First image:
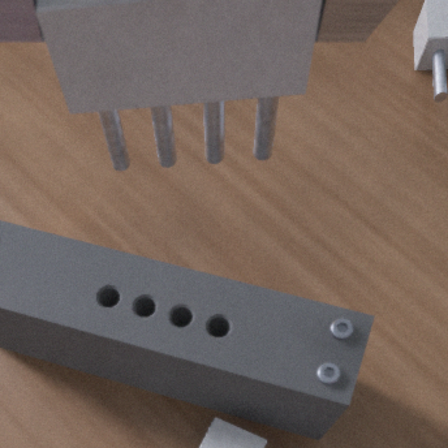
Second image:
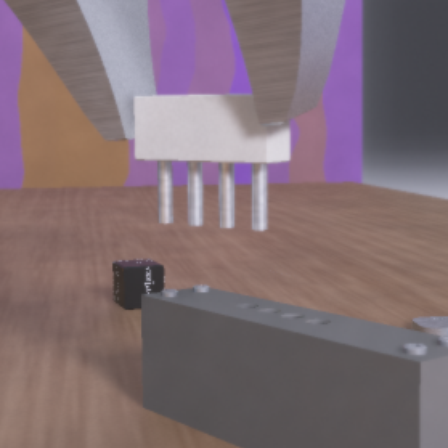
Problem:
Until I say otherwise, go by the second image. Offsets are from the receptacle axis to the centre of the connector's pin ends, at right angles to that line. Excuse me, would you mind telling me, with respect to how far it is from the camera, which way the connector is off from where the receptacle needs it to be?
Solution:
Too near the camera
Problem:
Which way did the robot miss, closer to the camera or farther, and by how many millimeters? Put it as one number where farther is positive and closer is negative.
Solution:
-10.2 mm
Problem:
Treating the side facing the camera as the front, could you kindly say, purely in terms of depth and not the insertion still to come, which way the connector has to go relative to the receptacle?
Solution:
Toward the back
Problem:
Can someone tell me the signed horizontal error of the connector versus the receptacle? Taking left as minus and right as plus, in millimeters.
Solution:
-14.9 mm
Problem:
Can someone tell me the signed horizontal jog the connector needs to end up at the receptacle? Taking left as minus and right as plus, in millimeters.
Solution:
+14.9 mm
